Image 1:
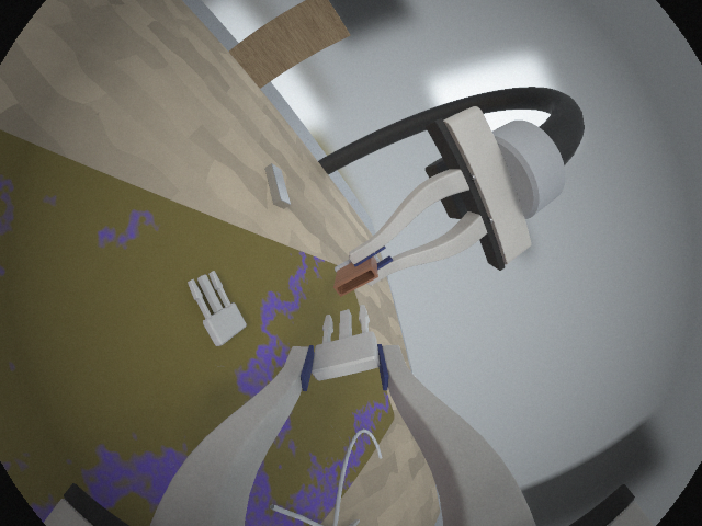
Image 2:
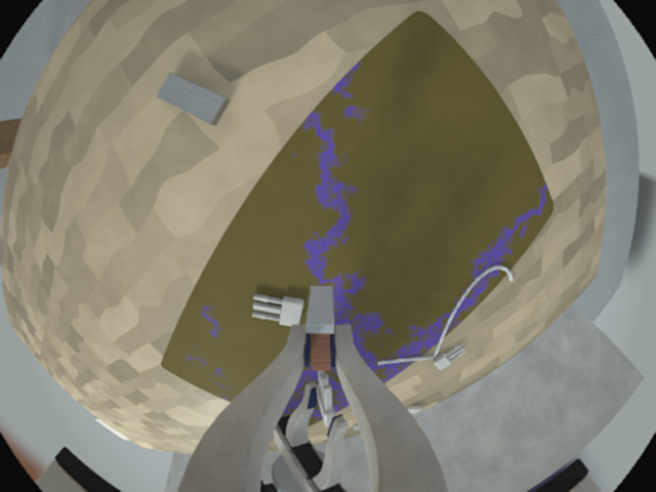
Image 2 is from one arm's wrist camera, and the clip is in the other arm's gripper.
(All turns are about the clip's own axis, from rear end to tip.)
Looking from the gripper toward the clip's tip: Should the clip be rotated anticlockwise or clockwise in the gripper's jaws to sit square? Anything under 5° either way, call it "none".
clockwise

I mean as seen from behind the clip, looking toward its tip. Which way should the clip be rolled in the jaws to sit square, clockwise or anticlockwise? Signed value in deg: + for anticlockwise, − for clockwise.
-18

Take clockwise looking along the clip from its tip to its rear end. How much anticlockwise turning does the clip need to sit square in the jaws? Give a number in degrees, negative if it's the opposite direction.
18

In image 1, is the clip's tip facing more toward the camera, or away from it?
away

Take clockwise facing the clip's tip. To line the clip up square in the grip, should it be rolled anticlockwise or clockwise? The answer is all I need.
anticlockwise
